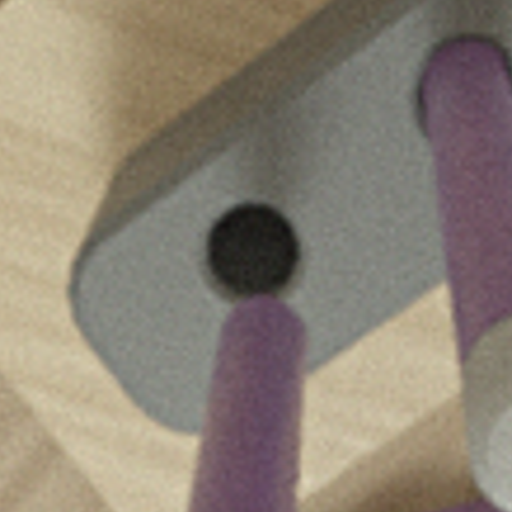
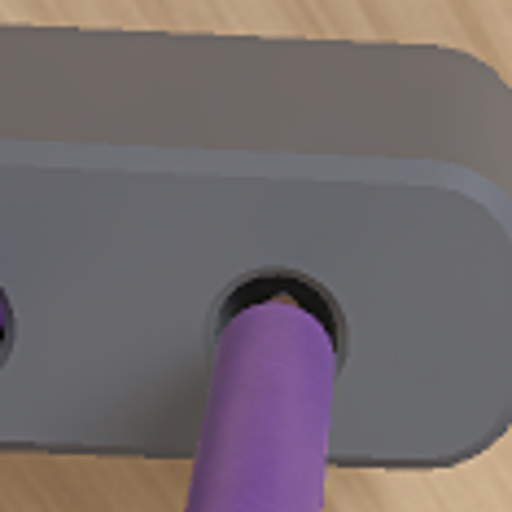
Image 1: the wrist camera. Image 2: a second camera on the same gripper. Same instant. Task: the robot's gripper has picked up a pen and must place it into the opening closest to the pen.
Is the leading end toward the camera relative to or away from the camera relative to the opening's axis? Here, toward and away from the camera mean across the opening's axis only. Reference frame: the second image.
toward
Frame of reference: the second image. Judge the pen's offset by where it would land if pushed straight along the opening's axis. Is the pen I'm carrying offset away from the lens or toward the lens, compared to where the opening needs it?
It's offset toward the lens.
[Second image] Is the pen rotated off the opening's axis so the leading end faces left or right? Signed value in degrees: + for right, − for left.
0
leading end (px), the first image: [270, 295]
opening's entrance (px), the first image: [252, 252]
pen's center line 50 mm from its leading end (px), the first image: [245, 485]
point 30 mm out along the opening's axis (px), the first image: [235, 343]
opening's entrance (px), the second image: [275, 339]
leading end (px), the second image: [284, 296]
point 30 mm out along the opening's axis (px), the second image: [250, 492]
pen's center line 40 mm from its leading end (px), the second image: [256, 497]
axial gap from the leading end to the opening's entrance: 1.9 mm
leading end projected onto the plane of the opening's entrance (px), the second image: [285, 288]
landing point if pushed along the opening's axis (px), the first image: [270, 290]
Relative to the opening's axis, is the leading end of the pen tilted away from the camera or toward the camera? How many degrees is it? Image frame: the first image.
toward, 1 degree
